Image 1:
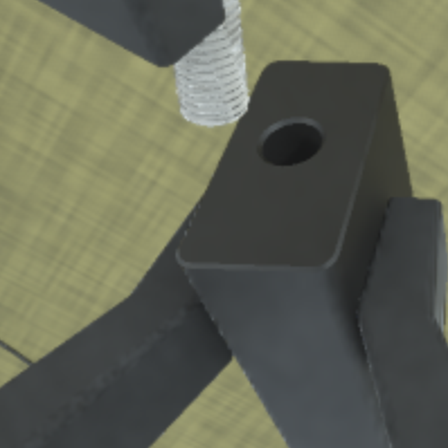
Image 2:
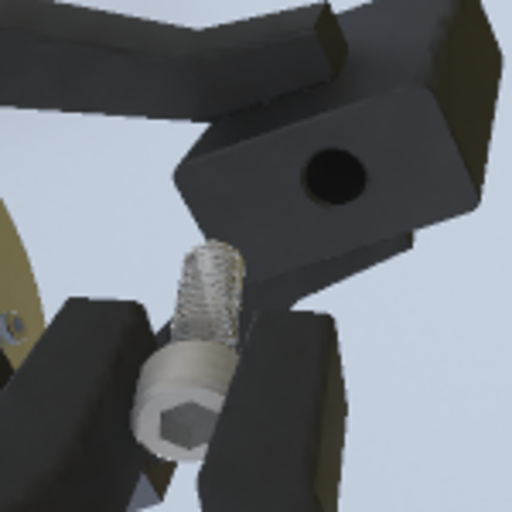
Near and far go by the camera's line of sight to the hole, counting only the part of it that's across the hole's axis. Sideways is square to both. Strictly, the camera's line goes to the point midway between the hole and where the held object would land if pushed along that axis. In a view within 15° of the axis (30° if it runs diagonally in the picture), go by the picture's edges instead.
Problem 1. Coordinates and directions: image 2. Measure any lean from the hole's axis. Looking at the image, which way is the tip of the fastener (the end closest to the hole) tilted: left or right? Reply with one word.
left
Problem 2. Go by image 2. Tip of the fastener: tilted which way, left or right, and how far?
12° to the left
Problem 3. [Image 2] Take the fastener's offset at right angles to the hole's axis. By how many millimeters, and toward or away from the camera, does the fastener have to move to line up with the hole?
6.8 mm toward the camera.
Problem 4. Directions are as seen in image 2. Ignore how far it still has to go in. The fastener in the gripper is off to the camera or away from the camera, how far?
Away from the camera, 6.8 mm.
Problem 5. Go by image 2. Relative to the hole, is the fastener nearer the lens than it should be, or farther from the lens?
Farther
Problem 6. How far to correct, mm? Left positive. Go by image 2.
-7.0 mm
